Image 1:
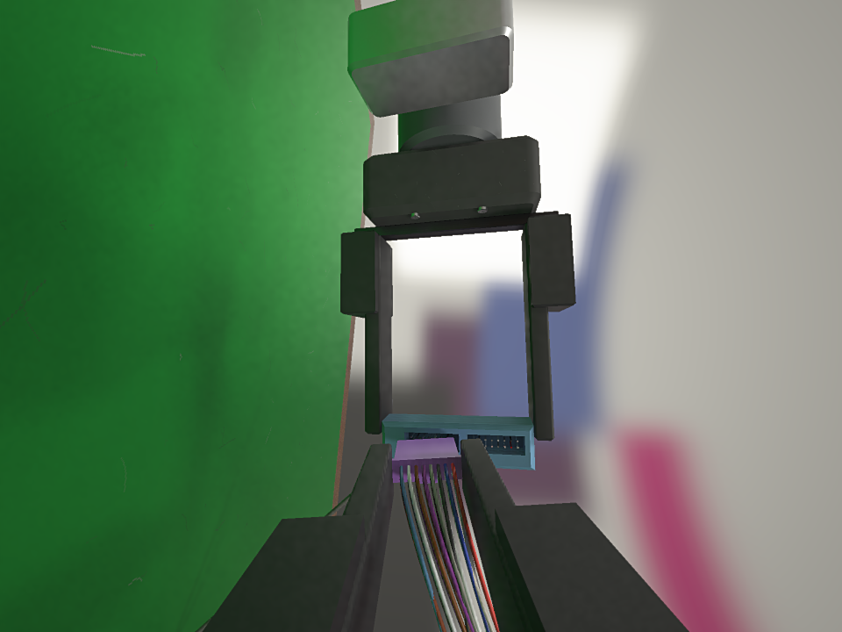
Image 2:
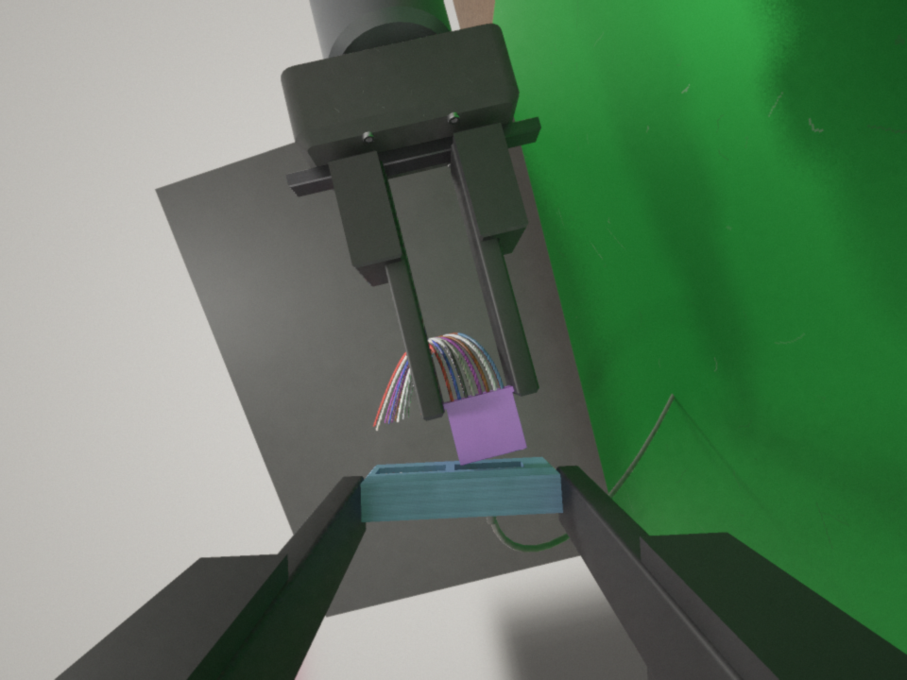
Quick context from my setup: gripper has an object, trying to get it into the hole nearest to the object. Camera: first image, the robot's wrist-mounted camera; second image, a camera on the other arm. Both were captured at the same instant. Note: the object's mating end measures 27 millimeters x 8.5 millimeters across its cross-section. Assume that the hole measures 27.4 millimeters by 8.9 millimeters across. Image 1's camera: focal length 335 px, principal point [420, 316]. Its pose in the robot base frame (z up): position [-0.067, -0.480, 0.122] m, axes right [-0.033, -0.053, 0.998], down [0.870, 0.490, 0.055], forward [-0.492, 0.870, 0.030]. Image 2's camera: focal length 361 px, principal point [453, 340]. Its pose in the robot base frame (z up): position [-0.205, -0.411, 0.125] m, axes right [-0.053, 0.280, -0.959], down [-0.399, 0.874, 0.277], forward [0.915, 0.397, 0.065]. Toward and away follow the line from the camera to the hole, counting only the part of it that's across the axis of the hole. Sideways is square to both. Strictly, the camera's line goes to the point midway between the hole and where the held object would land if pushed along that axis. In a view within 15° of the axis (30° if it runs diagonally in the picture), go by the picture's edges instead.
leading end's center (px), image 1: [425, 447]
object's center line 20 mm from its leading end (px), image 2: [480, 406]
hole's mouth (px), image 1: [431, 442]
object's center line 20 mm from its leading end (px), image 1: [426, 464]
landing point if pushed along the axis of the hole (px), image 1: [427, 444]
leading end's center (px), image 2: [492, 454]
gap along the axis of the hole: 3.9 mm
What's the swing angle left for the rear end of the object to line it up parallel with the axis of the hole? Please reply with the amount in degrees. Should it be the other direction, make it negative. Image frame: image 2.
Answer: -11.4
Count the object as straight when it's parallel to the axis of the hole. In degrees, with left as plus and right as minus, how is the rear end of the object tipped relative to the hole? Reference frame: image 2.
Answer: +11.4°
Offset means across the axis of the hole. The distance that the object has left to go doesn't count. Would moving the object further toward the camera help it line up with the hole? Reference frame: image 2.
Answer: Yes
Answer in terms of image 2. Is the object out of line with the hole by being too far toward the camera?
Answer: No
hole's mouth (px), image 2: [488, 465]
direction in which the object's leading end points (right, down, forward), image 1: [0.00, 0.03, 1.00]
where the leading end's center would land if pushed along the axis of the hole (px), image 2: [493, 464]
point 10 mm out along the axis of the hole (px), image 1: [427, 449]
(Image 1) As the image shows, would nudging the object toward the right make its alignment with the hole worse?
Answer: No
